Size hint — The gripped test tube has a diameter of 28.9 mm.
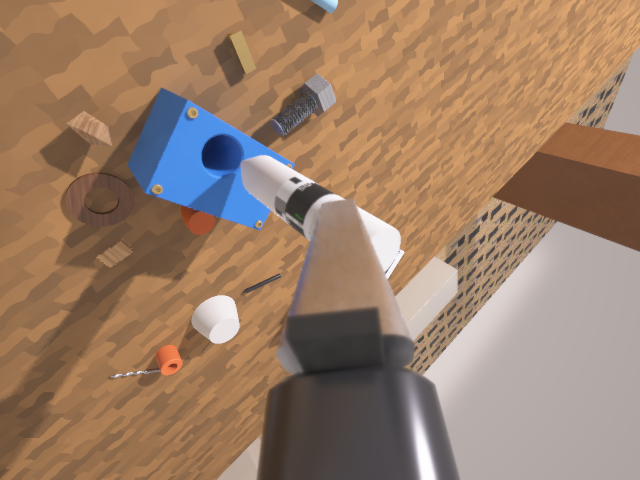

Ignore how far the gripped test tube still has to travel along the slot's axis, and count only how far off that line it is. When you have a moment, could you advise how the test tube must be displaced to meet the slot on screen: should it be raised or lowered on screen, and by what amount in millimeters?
Raised, 6.4 mm
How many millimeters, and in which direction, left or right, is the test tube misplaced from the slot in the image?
12.6 mm, right
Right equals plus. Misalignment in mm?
12.6 mm
